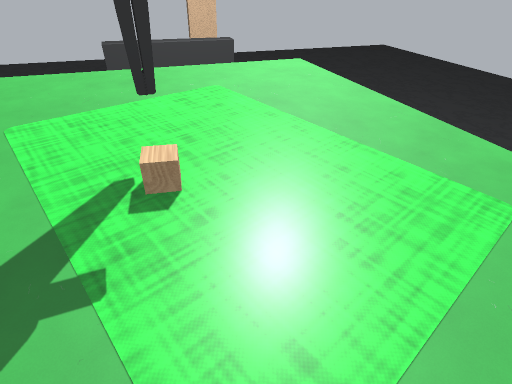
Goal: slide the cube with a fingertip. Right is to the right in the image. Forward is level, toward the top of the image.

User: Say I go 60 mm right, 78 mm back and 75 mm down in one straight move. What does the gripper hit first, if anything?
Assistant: The cube
